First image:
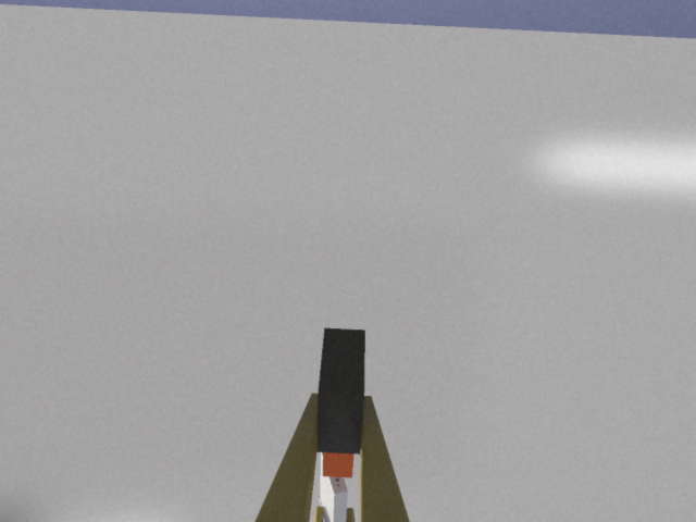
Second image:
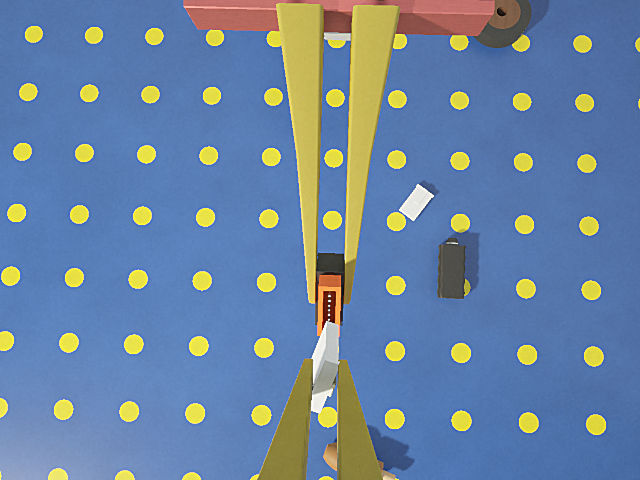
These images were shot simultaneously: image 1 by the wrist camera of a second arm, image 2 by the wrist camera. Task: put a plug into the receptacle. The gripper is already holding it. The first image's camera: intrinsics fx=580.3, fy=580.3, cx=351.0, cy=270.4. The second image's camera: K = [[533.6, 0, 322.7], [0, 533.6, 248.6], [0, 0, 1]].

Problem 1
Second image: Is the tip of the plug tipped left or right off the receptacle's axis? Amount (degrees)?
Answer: 0.0 degrees
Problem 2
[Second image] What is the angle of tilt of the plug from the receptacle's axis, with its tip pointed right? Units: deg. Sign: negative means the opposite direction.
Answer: 0.0
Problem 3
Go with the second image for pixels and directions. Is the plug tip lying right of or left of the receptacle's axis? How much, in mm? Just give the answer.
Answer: 1.3 mm left
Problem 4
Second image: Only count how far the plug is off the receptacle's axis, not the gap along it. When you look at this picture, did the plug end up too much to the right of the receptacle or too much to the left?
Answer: left
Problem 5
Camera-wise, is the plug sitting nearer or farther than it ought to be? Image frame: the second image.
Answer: farther
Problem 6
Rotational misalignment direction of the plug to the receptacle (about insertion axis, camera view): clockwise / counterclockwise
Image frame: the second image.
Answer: clockwise
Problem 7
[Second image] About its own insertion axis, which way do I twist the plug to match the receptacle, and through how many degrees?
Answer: Counterclockwise, through 18.3 degrees.
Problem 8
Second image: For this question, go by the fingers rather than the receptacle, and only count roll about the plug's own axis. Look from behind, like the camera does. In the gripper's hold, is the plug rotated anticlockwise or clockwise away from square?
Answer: It's rotated clockwise by 18.4 degrees.
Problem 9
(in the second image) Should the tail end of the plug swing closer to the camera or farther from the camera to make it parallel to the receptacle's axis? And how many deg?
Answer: 0.0 degrees
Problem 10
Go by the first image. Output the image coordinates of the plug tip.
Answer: (334, 469)
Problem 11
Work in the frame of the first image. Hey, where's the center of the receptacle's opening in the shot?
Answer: (339, 446)
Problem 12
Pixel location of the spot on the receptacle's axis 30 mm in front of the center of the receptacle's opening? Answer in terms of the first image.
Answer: (336, 504)
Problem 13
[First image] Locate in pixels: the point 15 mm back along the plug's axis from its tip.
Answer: (332, 496)
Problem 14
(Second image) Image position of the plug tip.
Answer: (324, 342)
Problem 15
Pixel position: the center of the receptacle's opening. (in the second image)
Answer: (329, 311)
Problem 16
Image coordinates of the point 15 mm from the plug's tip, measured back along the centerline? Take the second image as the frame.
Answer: (323, 363)
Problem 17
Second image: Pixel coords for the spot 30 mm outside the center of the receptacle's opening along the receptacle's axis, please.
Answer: (327, 349)
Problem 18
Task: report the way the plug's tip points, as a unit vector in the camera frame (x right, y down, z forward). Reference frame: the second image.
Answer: [0.02, -0.31, 0.95]
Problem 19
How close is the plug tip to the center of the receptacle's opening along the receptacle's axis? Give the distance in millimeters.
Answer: 17.3 mm
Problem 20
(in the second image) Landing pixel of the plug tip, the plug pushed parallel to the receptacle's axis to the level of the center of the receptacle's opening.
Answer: (325, 321)
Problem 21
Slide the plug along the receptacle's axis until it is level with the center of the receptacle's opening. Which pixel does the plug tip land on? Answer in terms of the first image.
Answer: (335, 435)
